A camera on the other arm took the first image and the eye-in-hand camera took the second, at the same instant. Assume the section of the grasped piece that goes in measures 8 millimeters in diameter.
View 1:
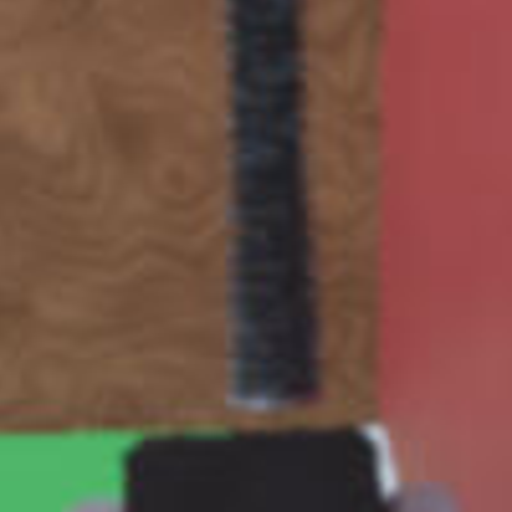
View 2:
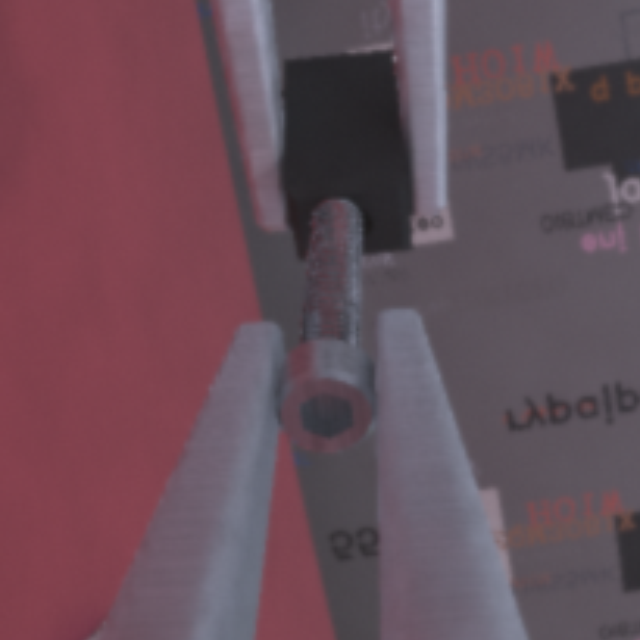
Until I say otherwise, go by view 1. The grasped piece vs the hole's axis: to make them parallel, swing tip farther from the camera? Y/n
No

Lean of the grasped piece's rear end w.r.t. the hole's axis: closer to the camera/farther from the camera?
Closer

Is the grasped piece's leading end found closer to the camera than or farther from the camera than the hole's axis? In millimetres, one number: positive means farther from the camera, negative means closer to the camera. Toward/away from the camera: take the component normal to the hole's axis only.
-4.0
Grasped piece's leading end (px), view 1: (277, 401)
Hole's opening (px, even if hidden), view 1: (268, 442)
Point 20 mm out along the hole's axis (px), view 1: (260, 196)
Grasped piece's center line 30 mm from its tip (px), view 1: (264, 8)
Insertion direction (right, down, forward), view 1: [0.04, 0.98, -0.20]
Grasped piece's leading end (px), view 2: (336, 219)
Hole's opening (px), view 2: (345, 225)
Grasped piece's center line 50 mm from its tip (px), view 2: (326, 407)
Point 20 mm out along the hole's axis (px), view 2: (350, 320)
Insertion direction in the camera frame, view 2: [-0.05, -0.70, 0.71]
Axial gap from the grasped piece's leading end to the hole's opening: 2.6 mm
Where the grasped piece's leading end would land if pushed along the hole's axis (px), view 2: (336, 208)
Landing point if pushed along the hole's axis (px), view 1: (279, 434)

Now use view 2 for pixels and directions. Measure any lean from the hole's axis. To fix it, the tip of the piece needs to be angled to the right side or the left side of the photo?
It needs to be angled to the left side.

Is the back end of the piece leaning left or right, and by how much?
Left, 2°
